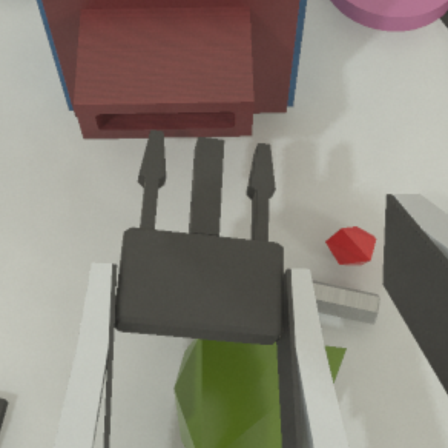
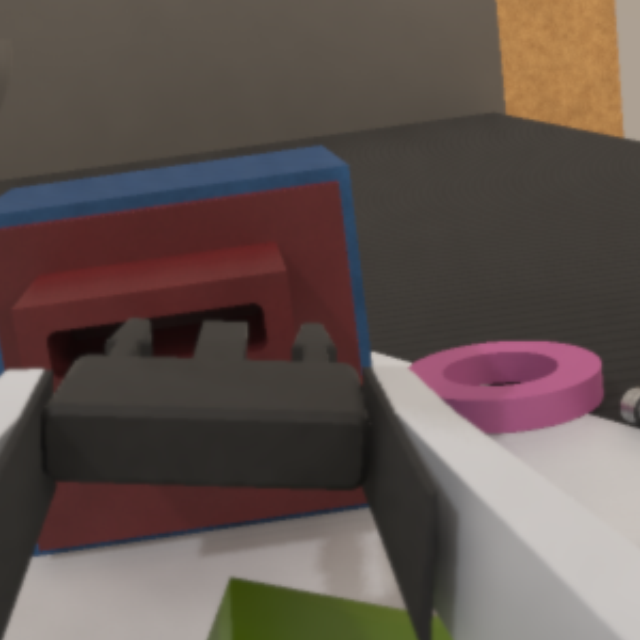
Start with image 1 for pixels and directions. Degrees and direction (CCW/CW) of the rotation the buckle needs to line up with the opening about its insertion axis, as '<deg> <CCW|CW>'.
9 CCW
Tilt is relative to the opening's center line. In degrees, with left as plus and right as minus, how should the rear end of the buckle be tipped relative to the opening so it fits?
-4°
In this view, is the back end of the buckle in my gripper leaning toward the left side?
Yes
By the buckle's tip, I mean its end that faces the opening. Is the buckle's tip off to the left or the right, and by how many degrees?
The right, 4°
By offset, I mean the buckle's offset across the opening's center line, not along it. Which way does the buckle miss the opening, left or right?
right
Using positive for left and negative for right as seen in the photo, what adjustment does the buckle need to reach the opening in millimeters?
+11 mm
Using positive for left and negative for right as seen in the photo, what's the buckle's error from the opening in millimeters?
-11 mm
